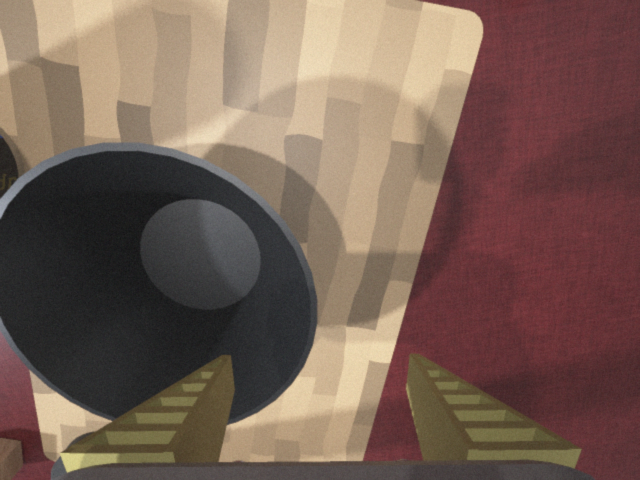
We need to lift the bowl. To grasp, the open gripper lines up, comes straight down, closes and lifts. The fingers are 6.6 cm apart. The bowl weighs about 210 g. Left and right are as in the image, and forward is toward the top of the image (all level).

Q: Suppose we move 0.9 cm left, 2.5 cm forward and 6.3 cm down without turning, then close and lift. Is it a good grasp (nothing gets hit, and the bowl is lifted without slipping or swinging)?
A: No.
